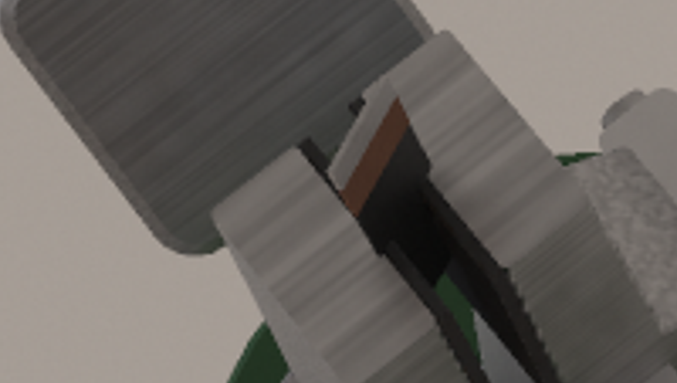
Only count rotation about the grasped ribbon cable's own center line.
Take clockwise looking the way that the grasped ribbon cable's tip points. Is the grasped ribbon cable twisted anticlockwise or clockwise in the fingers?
clockwise
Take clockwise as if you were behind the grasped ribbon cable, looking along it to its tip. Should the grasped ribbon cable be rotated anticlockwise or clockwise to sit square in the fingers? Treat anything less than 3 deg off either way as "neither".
anticlockwise
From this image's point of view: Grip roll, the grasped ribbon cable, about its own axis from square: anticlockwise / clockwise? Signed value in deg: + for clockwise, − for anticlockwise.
-23
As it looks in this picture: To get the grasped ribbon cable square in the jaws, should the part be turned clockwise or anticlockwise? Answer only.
clockwise
